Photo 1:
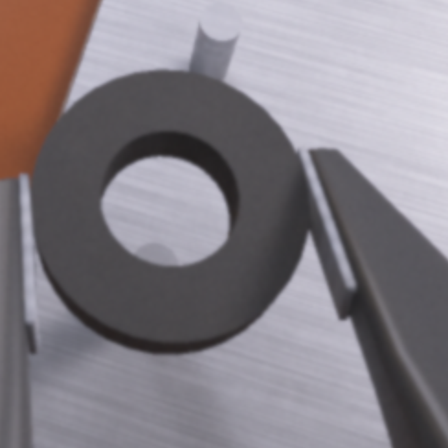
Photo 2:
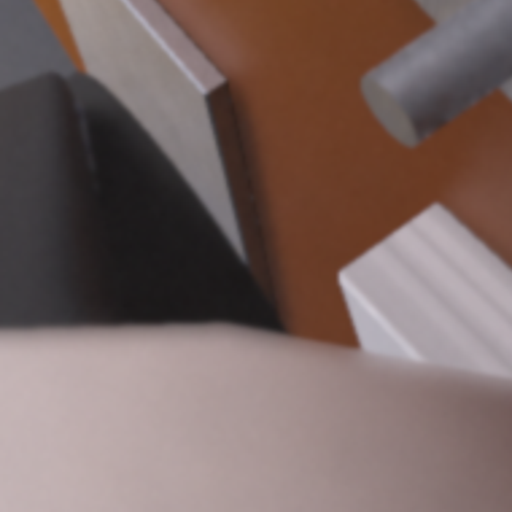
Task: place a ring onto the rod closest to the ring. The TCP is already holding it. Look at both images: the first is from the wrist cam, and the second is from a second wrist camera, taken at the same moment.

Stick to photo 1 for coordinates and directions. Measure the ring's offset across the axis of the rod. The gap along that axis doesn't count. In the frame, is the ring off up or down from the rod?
up

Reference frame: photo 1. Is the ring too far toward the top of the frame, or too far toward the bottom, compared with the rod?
Too far toward the top
